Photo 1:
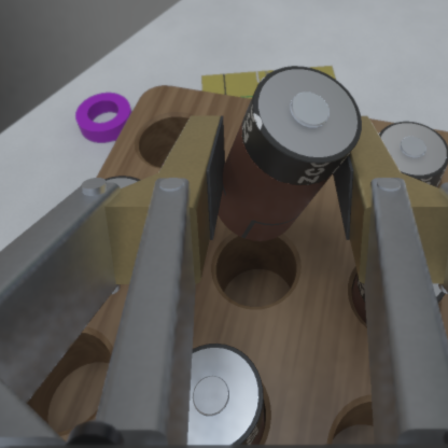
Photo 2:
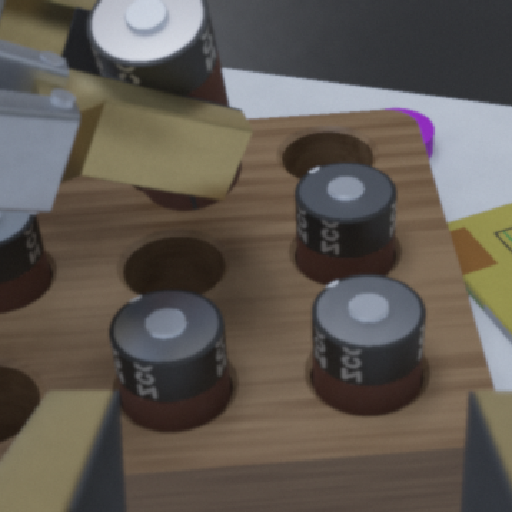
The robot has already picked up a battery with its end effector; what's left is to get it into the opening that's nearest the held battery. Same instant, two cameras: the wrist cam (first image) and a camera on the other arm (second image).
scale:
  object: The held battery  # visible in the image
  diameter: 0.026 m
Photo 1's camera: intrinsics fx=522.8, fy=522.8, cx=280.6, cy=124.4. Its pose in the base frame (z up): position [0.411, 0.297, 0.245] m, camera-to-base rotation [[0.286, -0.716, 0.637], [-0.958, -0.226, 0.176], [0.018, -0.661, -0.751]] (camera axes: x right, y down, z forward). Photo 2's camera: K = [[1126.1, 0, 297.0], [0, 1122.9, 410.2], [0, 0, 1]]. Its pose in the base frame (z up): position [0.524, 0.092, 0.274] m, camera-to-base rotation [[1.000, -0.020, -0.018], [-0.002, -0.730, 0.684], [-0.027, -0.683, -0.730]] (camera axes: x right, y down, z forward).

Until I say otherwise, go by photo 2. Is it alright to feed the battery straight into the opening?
Not yet. Tilt the battery's tail end 6° right and 16° farther from the camera, pivoting on its tip. Move the battery 7 mm left and 1 mm closer to the camera. Then slide it straight in.
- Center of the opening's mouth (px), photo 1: (256, 265)
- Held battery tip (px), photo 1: (256, 199)
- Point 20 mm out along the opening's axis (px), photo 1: (255, 235)
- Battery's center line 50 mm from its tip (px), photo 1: (309, 111)
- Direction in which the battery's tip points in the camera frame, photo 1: [-0.28, 0.52, 0.81]
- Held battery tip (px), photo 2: (190, 169)
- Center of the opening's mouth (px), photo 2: (173, 263)
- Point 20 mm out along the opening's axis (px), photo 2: (165, 202)
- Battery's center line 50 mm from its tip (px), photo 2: (147, 18)
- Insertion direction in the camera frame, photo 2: [0.03, 0.68, 0.73]
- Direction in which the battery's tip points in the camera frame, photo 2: [0.09, 0.44, 0.89]
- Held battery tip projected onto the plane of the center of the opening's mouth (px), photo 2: (200, 258)
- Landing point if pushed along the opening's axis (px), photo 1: (257, 245)
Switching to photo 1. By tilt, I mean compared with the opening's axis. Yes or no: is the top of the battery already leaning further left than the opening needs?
no
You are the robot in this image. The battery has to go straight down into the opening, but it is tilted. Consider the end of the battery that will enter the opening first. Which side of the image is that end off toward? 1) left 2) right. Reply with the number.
1
